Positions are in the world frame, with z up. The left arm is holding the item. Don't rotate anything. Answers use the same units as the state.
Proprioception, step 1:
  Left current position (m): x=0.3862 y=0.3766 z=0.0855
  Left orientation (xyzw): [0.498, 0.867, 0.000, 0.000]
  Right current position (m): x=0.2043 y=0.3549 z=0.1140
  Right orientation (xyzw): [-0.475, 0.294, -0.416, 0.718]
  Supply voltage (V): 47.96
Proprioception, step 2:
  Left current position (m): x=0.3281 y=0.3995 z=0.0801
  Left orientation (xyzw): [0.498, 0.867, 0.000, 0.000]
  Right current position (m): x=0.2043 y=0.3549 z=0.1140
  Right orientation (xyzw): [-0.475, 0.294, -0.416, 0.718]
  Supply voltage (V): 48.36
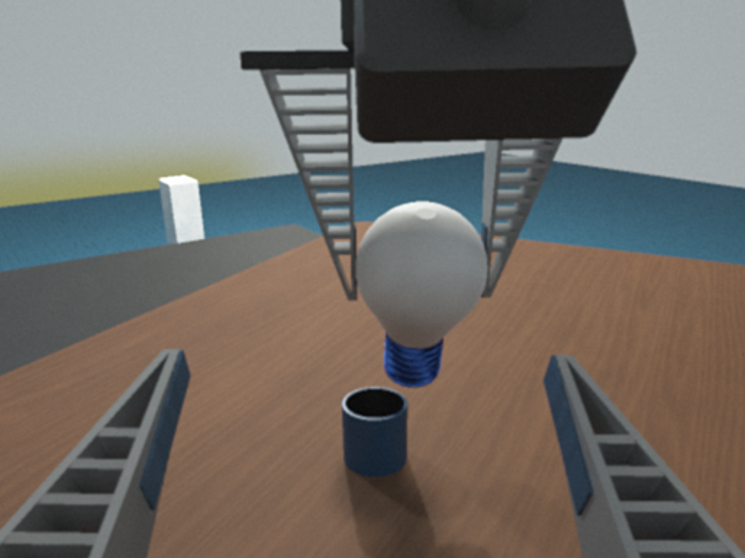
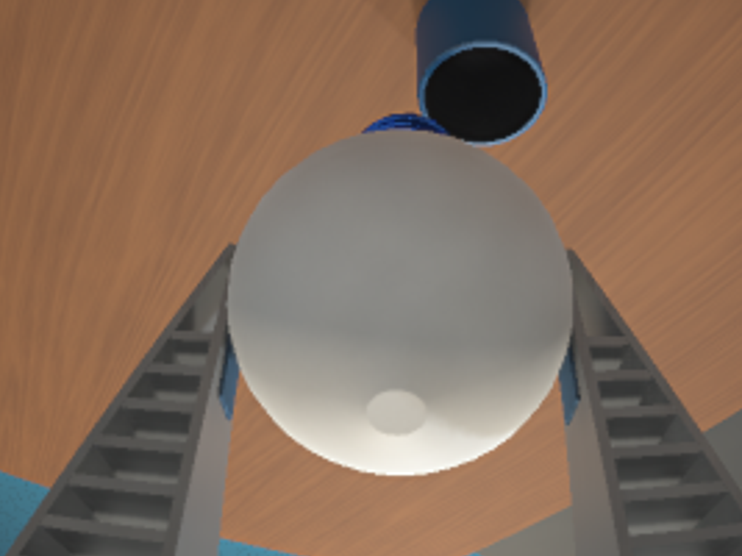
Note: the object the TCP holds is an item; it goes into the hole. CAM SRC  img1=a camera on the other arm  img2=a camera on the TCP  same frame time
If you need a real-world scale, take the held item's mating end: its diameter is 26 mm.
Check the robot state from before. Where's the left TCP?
x=0.3281 y=0.3995 z=0.0801
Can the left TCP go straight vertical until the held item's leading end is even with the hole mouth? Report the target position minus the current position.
x=0.0000 y=0.0000 z=-0.0108
